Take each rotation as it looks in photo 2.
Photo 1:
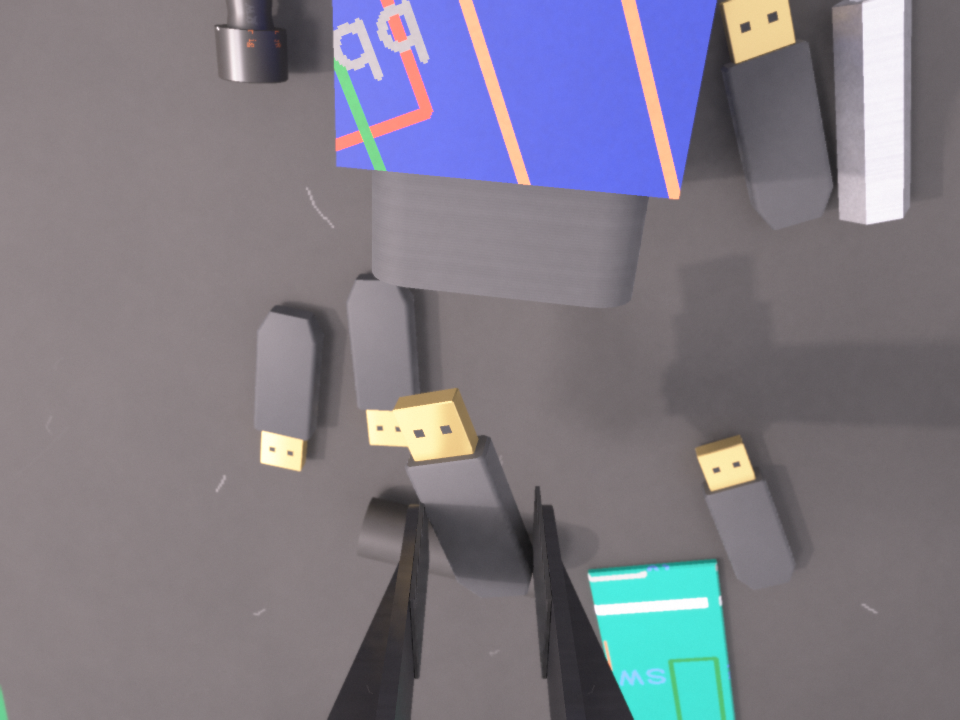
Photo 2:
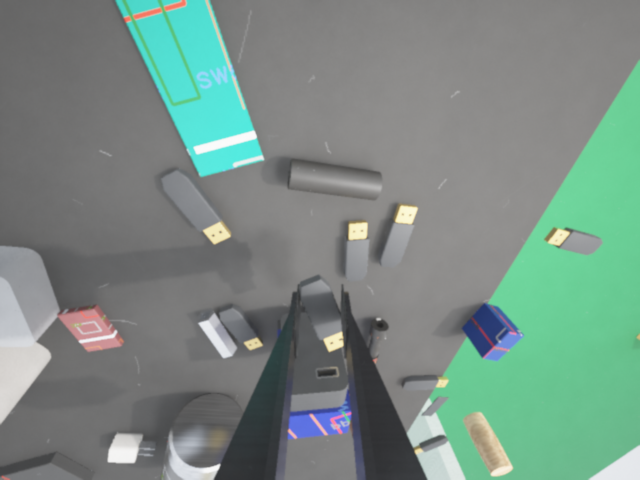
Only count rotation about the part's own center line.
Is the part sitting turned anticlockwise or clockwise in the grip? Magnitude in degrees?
12° anticlockwise
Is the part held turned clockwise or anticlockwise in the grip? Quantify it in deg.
12° anticlockwise
